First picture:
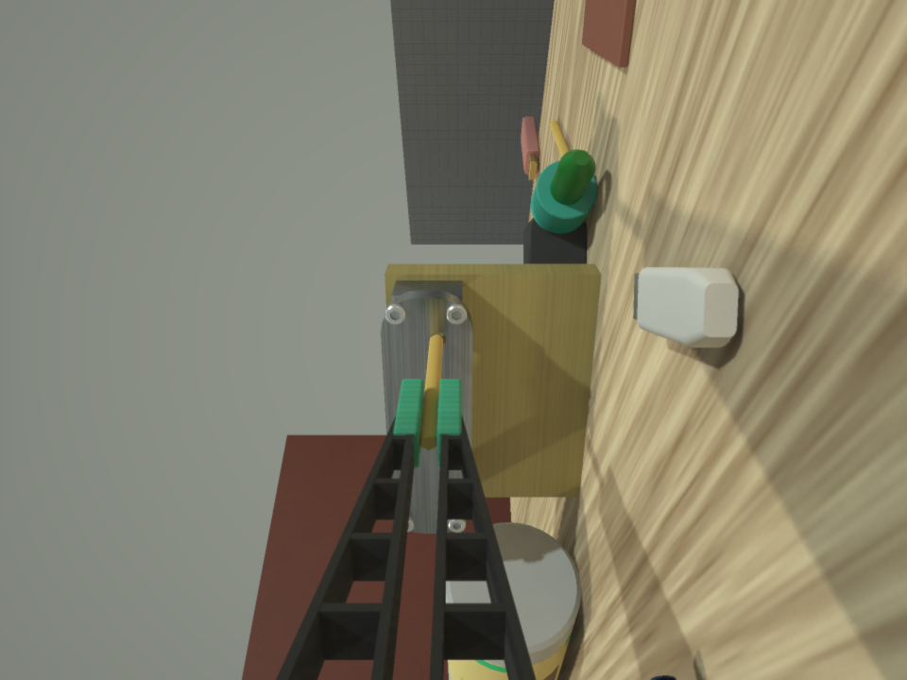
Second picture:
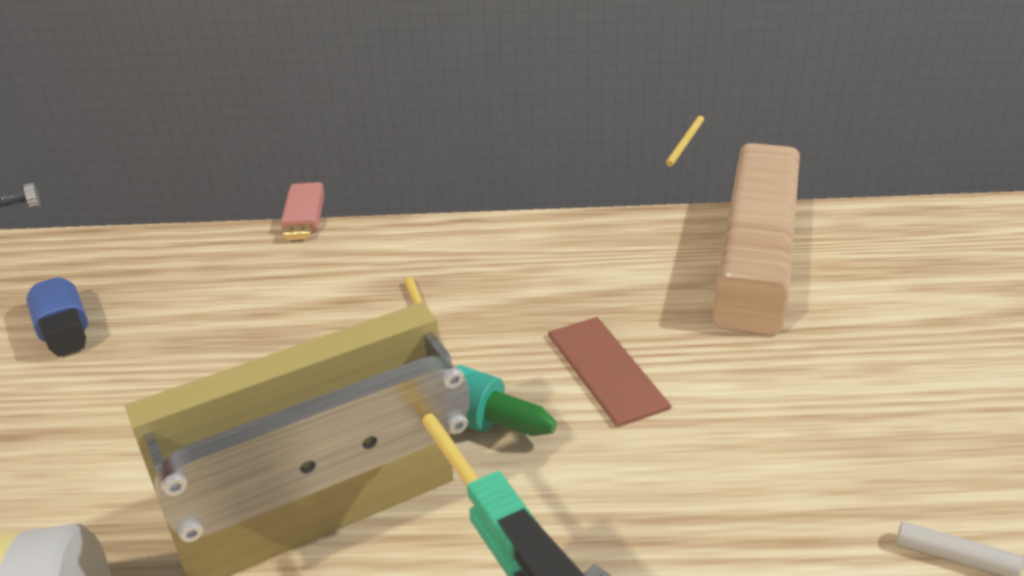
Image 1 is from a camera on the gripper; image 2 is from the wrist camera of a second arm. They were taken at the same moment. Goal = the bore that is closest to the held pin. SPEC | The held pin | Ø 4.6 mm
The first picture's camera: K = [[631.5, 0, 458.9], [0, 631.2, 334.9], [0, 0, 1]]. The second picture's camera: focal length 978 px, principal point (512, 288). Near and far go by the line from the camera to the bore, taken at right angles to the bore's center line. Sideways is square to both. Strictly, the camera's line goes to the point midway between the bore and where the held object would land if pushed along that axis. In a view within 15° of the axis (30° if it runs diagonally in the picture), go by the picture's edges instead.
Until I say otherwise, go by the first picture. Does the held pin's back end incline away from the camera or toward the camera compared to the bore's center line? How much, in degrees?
0°
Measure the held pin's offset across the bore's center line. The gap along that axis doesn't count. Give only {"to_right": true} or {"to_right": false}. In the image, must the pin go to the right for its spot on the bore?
{"to_right": true}
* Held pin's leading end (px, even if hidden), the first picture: (436, 340)
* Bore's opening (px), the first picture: (438, 339)
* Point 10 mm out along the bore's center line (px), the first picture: (437, 351)
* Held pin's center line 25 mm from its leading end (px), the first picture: (433, 374)
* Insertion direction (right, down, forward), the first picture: [0.00, -0.42, 0.91]
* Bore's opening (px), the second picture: (429, 419)
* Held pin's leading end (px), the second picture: (427, 418)
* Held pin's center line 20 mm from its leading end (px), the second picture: (454, 456)
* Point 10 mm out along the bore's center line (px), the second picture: (442, 437)
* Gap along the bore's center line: 0.2 mm
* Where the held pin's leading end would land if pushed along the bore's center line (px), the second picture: (427, 418)
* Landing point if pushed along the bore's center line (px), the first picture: (436, 340)
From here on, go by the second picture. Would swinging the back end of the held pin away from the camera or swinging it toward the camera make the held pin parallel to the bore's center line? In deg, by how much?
0°
